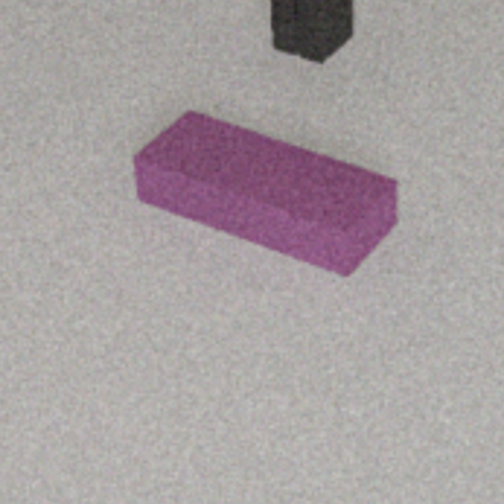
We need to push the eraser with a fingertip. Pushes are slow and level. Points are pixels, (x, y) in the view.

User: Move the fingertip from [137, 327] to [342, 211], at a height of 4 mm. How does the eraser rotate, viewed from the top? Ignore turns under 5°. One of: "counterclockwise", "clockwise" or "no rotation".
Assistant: counterclockwise

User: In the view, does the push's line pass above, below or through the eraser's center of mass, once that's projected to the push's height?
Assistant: Below it

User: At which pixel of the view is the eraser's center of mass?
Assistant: [265, 190]

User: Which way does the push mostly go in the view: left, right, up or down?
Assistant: right
